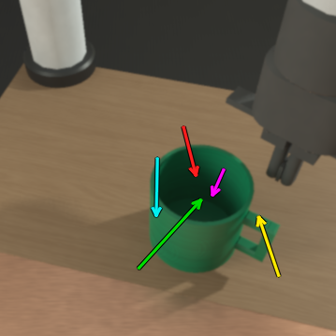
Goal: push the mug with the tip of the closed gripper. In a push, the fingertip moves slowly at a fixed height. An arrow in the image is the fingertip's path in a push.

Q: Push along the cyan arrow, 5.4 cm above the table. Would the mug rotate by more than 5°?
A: Yes.
